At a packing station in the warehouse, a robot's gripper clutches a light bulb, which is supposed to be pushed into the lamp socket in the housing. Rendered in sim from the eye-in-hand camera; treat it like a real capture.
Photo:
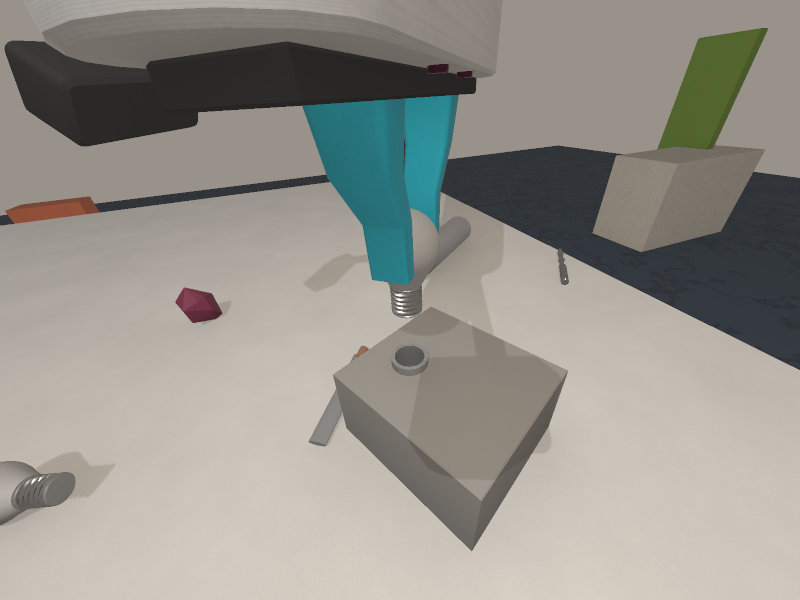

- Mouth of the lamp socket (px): (409, 355)
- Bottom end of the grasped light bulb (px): (407, 309)
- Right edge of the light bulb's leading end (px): (422, 308)
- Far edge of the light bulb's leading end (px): (406, 301)
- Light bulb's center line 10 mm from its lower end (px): (406, 290)
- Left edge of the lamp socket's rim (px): (394, 356)
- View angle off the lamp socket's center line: 46°
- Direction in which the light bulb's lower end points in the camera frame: [0.05, 0.83, 0.55]
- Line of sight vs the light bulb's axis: 55°
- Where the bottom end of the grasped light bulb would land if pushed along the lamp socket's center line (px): (409, 355)
